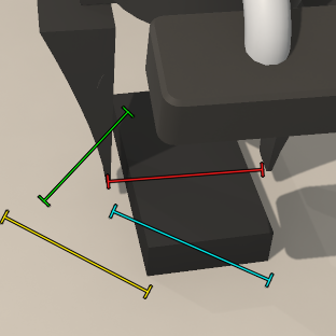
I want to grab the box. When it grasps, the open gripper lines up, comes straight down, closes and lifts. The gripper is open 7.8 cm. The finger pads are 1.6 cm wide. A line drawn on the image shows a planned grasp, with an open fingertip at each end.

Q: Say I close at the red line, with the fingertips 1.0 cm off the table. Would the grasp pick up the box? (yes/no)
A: yes
